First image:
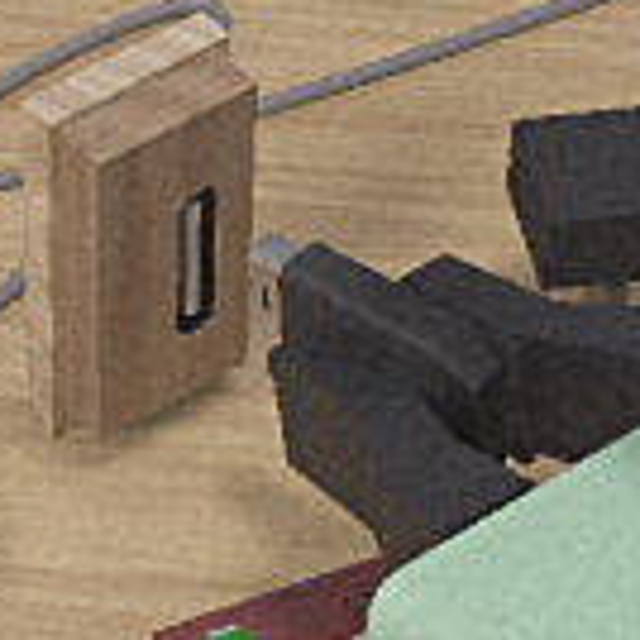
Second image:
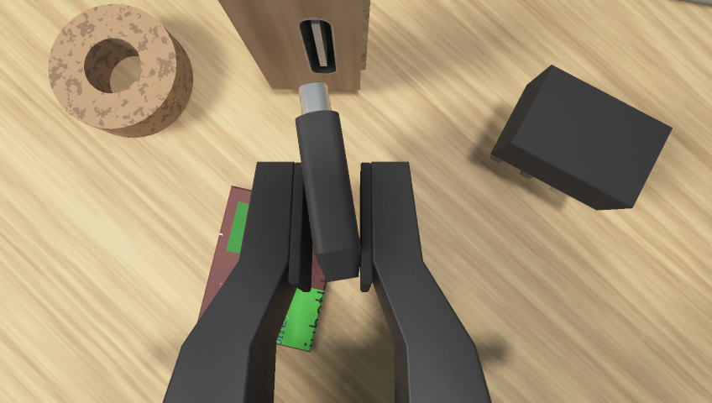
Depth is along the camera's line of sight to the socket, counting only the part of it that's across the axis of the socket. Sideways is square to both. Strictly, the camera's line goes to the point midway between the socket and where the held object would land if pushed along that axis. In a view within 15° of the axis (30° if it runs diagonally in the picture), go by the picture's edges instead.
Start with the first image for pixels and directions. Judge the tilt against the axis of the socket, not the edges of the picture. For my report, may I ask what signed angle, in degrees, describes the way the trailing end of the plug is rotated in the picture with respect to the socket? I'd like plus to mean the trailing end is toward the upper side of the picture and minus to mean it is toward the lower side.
+11°

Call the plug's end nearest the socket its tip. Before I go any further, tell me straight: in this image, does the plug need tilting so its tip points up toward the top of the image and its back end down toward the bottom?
Yes

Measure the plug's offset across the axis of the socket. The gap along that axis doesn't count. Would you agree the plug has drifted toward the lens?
Yes

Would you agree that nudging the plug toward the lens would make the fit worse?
Yes

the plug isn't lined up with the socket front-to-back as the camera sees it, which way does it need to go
back, away from the camera

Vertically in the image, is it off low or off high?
High

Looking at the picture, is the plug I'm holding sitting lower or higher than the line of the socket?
higher

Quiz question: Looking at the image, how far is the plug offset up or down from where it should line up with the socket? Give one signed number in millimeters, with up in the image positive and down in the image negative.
+2 mm
